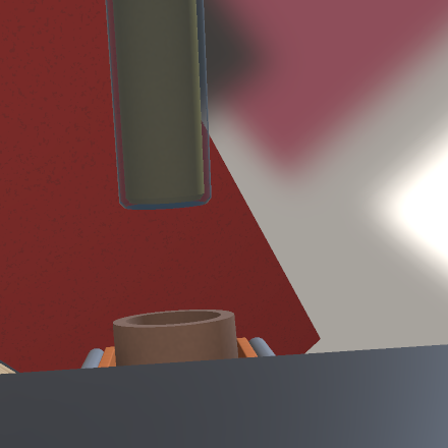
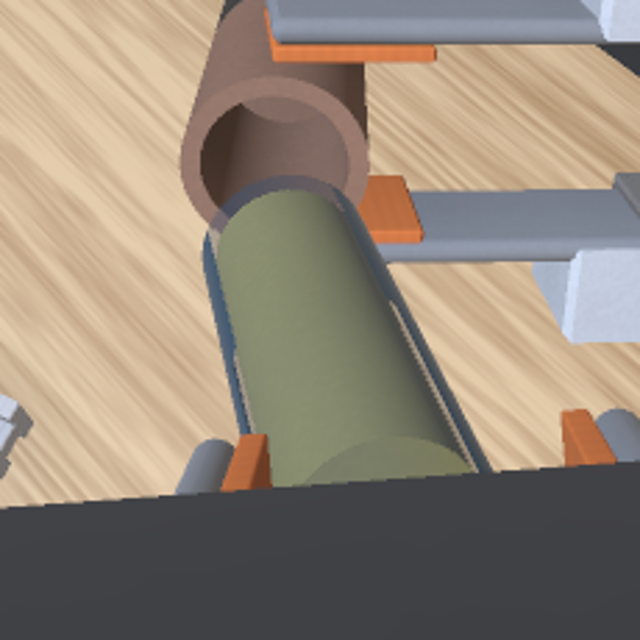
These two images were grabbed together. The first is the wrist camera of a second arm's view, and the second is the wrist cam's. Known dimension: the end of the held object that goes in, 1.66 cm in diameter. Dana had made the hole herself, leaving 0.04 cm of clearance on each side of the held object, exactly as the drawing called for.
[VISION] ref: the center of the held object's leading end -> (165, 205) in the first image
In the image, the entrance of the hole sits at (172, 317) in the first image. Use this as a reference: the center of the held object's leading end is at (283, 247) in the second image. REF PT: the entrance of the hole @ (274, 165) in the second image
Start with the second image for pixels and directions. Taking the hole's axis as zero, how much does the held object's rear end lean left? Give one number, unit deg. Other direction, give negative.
-12
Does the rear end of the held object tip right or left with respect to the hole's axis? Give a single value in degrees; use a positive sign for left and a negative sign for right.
-12
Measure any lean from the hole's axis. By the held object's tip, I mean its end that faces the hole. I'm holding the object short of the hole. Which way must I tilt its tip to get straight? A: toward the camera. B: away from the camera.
A
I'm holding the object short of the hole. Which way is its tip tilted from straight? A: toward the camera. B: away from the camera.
B
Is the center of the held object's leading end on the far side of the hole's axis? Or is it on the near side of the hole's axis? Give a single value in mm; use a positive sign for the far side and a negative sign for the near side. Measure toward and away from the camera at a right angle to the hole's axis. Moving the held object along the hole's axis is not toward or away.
-0.5
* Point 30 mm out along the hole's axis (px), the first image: (158, 155)
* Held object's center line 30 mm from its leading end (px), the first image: (155, 30)
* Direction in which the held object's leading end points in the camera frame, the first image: [0.06, 0.99, 0.14]
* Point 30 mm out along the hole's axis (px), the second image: (258, 299)
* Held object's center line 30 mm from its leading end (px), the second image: (346, 418)
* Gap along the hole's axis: 20.4 mm
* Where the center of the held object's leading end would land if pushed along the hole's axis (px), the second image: (291, 163)
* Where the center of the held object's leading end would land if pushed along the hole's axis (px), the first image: (175, 318)
